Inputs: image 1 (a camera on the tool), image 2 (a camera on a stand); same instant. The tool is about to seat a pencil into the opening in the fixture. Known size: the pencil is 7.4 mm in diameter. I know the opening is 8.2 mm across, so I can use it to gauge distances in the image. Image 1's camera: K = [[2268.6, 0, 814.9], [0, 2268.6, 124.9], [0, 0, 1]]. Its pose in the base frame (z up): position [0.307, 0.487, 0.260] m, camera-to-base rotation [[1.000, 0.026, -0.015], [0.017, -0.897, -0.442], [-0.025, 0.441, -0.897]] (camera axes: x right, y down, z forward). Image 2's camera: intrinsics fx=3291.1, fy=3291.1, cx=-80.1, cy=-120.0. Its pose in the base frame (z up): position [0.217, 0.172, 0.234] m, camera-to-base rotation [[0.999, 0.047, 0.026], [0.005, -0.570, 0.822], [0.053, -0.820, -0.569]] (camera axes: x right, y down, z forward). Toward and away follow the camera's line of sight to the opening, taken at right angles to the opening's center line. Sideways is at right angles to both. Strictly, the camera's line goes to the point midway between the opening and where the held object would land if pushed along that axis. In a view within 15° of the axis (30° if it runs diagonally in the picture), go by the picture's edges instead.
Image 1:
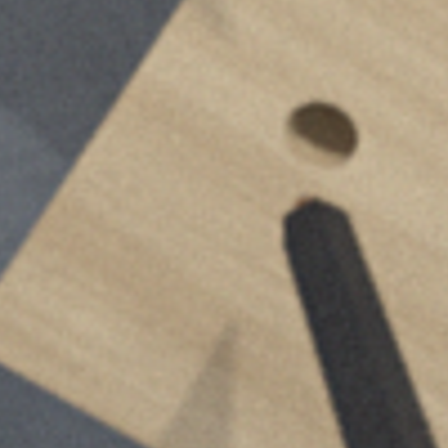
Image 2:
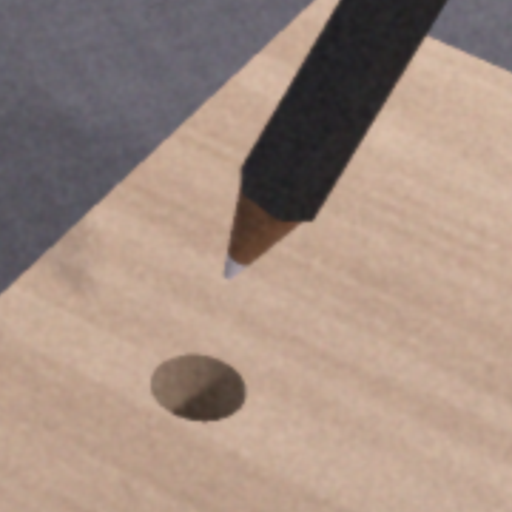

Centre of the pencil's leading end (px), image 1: [303, 195]
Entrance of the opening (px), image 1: [321, 135]
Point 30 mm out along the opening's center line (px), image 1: [252, 274]
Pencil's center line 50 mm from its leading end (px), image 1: [381, 421]
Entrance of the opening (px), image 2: [198, 387]
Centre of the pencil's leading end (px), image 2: [227, 277]
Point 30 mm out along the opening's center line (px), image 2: [236, 111]
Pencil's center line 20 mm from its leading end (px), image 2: [338, 91]
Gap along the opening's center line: 1.30 cm
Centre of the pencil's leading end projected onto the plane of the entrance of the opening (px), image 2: [210, 392]
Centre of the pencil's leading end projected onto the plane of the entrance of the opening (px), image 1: [330, 139]
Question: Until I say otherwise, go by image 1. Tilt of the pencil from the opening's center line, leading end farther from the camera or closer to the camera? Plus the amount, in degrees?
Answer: Farther, 14°
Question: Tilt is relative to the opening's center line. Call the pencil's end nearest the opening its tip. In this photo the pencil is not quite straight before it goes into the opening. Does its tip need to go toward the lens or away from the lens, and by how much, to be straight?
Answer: Toward the lens, 14°
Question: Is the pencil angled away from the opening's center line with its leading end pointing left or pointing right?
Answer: Left
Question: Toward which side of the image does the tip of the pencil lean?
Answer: Left
